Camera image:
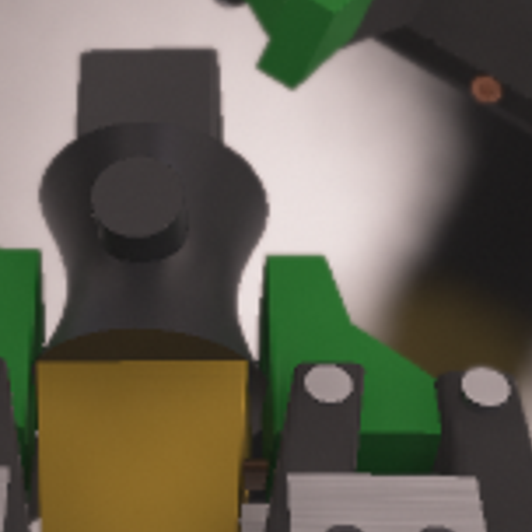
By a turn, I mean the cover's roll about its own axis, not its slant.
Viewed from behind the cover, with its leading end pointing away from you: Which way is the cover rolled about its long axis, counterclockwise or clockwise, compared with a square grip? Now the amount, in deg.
counterclockwise, 5°

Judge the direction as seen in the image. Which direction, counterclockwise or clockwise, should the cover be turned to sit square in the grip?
clockwise
